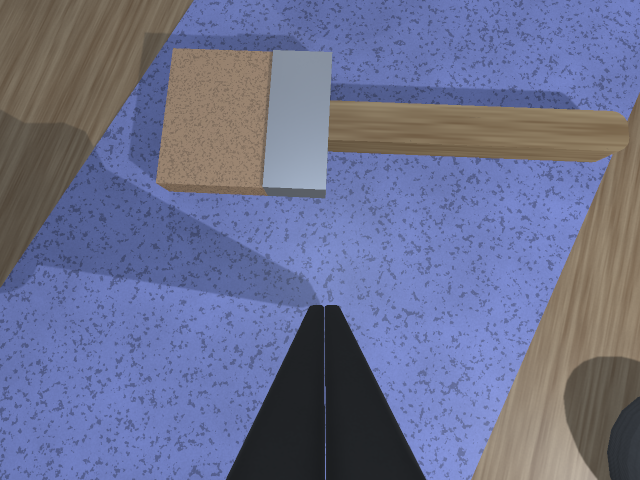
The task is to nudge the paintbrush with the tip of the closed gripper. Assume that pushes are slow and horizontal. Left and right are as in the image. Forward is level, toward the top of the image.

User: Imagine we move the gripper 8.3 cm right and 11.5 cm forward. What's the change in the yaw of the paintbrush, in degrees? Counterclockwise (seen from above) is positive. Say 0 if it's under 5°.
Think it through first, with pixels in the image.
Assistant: The push goes from [324, 311] to [505, 55].
In the image, it goes mostly up.
The center of mass is at [329, 126].
The push's line passes right of the center of mass.
Pushing up, right of the center of mass, turns it counterclockwise.
Answer: 23
